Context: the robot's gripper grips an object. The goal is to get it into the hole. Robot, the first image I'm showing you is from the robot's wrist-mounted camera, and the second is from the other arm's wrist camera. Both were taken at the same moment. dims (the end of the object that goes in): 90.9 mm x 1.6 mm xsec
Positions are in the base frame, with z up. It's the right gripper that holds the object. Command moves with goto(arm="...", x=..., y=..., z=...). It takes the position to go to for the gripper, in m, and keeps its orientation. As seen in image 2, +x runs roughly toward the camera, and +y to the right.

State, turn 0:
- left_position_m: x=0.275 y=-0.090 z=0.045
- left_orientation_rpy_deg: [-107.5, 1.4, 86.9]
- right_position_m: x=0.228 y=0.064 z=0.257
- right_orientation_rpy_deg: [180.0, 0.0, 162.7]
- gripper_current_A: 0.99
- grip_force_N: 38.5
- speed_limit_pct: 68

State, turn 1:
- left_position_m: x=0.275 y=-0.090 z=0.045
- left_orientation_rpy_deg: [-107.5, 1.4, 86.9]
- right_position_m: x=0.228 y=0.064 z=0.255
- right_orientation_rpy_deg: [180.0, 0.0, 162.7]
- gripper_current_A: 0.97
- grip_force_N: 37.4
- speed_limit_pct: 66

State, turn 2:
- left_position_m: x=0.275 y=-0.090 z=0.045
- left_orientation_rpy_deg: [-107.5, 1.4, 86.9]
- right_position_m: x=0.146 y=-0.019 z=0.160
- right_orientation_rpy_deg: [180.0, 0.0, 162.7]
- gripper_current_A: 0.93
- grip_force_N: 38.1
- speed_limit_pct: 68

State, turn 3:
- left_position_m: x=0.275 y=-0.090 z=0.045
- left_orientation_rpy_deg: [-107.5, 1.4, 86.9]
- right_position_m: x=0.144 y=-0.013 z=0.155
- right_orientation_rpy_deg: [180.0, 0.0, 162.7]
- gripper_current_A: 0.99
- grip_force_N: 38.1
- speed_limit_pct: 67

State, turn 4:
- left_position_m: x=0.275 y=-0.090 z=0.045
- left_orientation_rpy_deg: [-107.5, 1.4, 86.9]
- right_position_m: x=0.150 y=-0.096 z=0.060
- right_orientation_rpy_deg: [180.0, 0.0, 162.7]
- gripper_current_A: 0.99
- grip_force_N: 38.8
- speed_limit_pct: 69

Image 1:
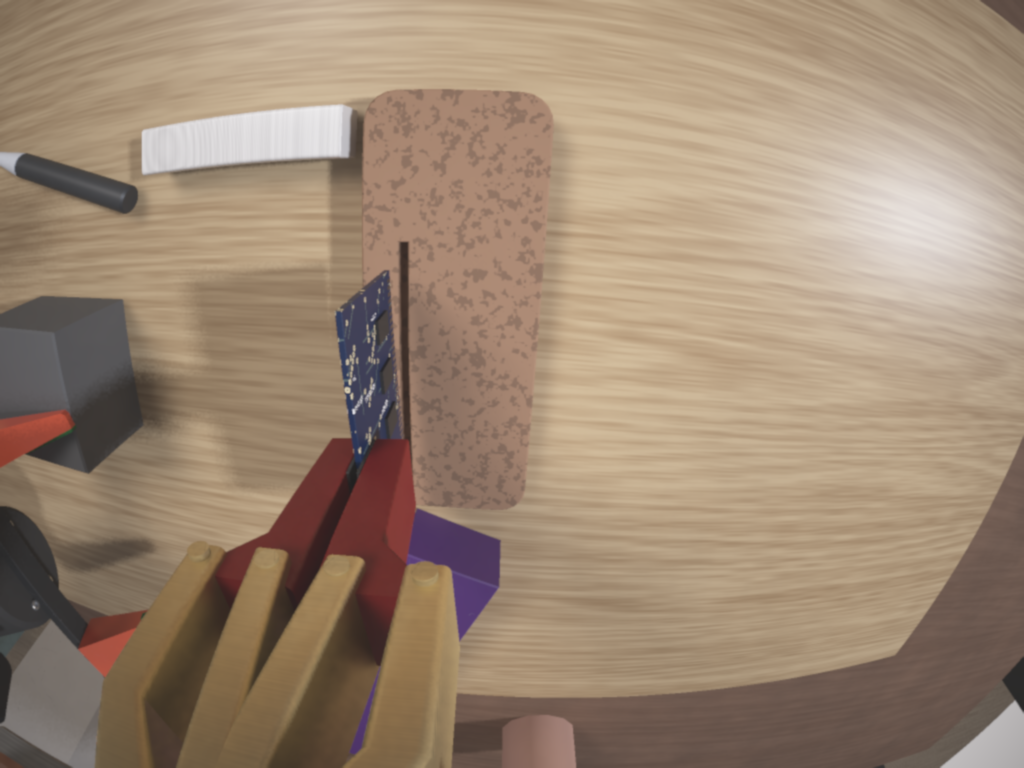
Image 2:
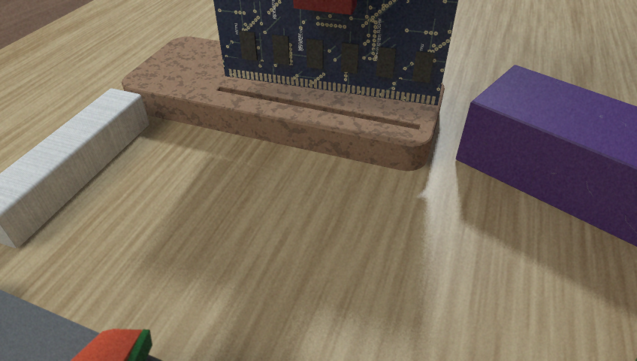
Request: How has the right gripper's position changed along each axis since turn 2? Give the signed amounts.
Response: x=0.004 y=-0.077 z=-0.100
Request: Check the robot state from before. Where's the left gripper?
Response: x=0.275 y=-0.090 z=0.045
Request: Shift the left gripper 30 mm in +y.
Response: goto(arm="left", x=0.275, y=-0.060, z=0.045)
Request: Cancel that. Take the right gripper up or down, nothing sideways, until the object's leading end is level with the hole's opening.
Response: goto(arm="right", x=0.150, y=-0.096, z=0.050)
